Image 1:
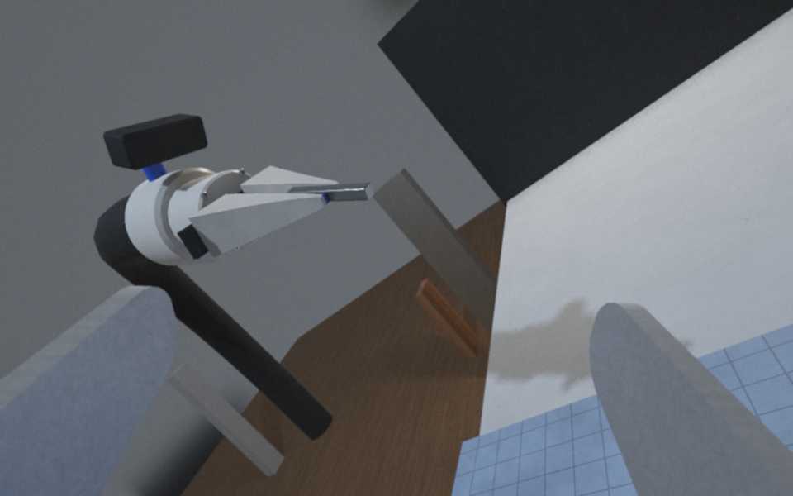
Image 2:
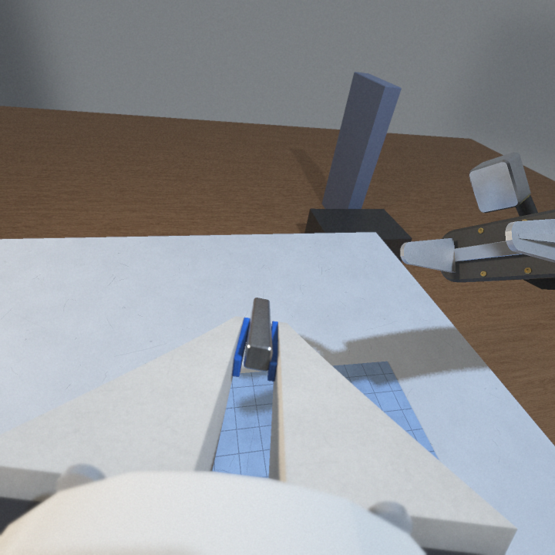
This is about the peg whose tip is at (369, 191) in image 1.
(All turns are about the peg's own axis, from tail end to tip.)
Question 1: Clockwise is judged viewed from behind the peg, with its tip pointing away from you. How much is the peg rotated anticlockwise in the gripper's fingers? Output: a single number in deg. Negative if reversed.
-3.7

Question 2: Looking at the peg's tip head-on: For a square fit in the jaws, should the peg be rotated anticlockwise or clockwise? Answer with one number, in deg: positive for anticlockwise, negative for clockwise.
-3.7
